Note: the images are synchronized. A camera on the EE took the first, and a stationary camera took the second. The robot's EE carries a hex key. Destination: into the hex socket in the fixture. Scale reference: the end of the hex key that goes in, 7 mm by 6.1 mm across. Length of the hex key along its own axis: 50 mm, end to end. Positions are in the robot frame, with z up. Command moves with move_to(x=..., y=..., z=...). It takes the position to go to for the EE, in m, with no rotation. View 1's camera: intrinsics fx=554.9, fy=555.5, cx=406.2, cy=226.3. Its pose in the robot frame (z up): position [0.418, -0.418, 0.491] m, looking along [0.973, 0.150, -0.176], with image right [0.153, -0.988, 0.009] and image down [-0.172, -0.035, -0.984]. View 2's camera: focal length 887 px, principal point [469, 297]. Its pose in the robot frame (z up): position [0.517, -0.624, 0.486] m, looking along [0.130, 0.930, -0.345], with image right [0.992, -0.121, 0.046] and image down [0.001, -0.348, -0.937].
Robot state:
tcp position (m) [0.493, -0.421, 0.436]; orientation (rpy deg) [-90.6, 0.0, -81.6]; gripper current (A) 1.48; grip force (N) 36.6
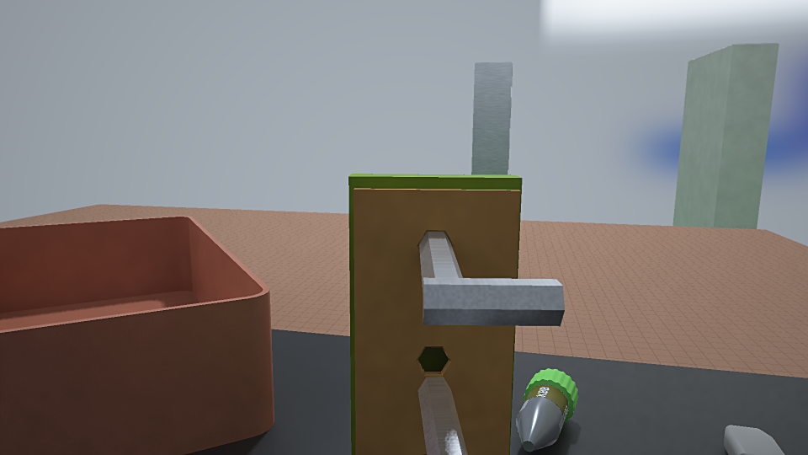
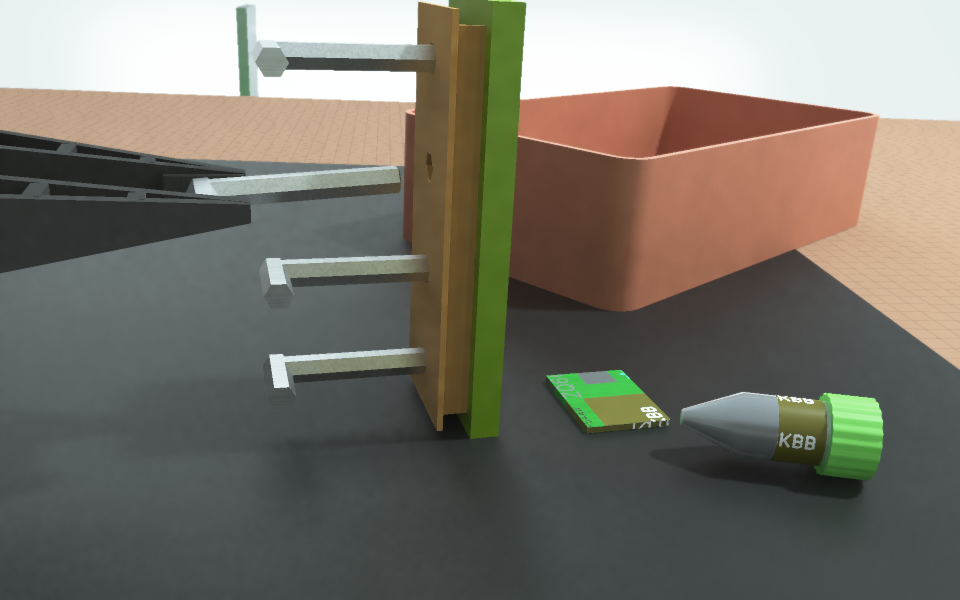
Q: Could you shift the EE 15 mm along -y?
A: move_to(x=0.493, y=-0.436, z=0.436)
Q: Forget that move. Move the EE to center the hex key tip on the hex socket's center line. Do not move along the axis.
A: move_to(x=0.493, y=-0.421, z=0.439)
